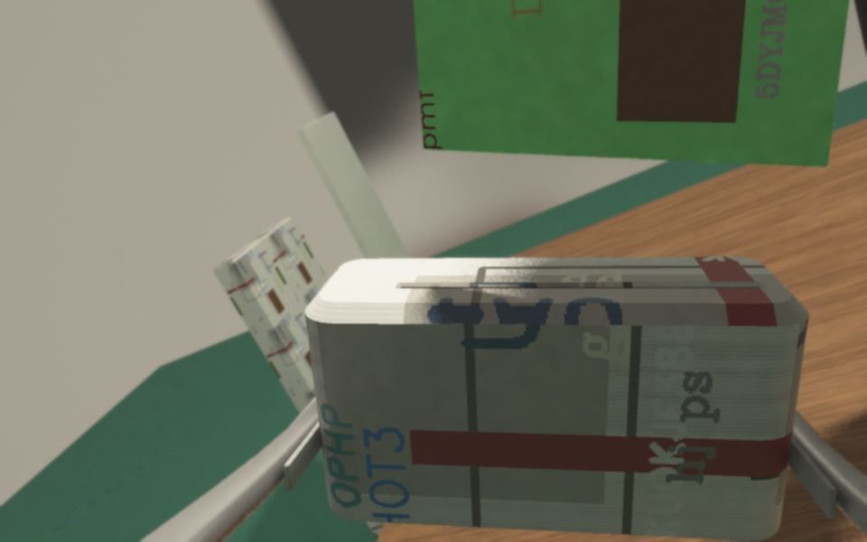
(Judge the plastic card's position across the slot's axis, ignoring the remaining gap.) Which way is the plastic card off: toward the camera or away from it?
Toward the camera, 7.9 mm.
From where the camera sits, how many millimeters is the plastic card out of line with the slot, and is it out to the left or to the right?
2.7 mm, to the right
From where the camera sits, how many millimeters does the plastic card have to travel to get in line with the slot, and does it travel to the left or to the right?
2.7 mm, to the left
